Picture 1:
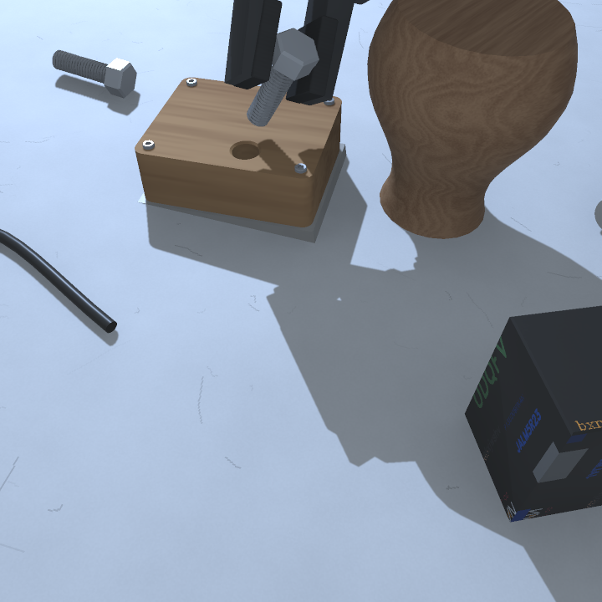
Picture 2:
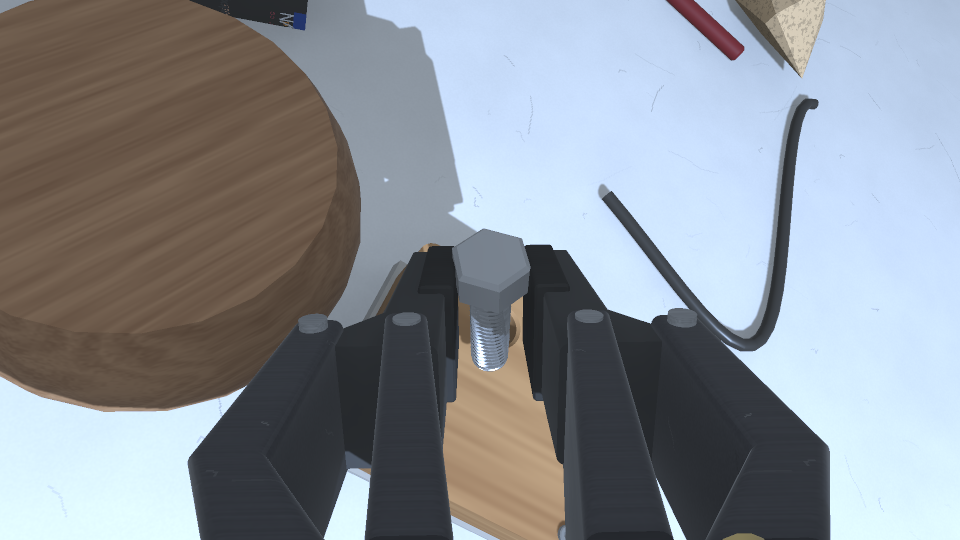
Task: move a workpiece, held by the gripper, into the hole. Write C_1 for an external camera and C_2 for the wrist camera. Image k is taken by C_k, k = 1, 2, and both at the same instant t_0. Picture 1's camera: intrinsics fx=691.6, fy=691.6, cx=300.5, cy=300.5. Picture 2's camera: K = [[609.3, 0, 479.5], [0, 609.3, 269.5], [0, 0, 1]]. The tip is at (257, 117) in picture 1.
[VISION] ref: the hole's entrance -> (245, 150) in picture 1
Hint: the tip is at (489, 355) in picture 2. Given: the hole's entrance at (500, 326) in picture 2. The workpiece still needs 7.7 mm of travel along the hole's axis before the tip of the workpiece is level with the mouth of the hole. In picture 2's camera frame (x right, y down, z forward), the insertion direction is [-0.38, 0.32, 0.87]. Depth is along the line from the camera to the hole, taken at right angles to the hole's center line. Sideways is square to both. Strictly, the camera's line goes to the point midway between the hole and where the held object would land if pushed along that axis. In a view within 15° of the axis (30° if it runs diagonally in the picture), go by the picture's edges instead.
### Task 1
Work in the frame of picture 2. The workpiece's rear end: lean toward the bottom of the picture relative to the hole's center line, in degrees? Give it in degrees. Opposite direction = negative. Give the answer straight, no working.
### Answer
-27

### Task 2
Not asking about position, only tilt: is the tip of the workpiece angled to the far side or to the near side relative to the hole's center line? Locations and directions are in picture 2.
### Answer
far side

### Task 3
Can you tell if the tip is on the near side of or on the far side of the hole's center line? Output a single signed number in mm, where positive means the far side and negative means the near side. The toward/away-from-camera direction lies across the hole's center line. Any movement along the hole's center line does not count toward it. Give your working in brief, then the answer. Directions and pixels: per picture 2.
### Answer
Picture 2: tip at (489, 355), hole at (500, 326)
Picture 1: tip at (257, 117), hole at (245, 150)
Let g be the gap along the axis, d the offset away from picture 2's camera, and s the offset downward in picture 2
s ≈ 5.7 mm
In picture 2 it looks -6.4 mm out along the axis: 0.48 g + 0.88 d - 0.03 s = -6.4
In picture 1 it looks 12.7 mm out along the axis: 0.82 g - 0.33 d + 0.47 s = 12.7
Solving: g = 7.7 mm, d = -11.3 mm
So: -11.3

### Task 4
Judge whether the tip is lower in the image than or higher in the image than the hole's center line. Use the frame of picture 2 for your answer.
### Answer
lower
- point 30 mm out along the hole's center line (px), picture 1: (240, 83)
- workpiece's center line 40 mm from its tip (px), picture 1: (296, 48)
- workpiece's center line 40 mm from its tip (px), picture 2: (491, 261)
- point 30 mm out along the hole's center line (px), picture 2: (550, 297)
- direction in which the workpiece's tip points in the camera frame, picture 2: [0.00, 0.62, 0.79]
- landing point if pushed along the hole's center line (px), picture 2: (478, 361)
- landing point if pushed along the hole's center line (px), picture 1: (258, 133)

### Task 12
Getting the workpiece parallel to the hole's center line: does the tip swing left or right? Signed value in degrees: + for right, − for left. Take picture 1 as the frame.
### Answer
23

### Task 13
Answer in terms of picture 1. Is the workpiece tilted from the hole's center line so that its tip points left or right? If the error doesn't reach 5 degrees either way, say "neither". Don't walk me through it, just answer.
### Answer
left

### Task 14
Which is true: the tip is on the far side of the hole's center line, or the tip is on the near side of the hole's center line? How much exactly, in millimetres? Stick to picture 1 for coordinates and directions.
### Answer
far side, 11.2 mm
